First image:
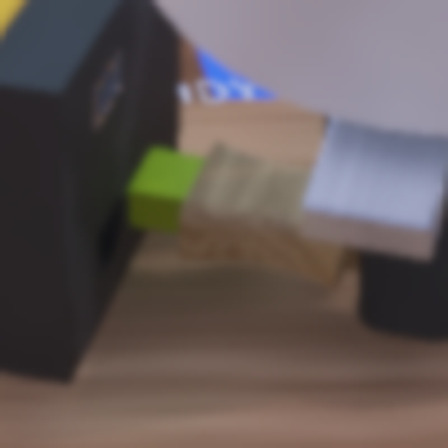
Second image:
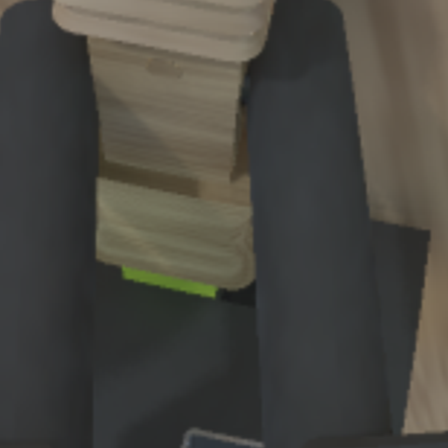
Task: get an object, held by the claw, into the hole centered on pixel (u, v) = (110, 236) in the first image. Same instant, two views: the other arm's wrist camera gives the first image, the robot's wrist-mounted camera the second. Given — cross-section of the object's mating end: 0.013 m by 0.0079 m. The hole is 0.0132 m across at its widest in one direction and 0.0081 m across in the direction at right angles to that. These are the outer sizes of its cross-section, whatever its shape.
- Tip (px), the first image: [139, 189]
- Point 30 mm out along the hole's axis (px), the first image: [302, 266]
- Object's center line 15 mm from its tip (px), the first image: [231, 205]
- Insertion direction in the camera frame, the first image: [-0.97, -0.15, 0.21]
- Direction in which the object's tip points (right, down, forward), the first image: [-0.96, -0.18, 0.21]
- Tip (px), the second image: [175, 263]
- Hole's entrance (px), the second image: [270, 283]
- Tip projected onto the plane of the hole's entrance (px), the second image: [176, 265]
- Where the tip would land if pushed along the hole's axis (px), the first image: [134, 188]
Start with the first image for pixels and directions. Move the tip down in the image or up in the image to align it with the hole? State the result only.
Down
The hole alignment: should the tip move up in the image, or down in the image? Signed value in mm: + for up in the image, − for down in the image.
-7.9
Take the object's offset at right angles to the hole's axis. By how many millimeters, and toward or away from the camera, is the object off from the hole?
11.1 mm away from the camera.
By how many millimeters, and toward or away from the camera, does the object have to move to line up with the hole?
11.1 mm toward the camera.
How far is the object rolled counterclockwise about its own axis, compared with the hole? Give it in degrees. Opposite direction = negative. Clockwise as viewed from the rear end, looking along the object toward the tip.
0
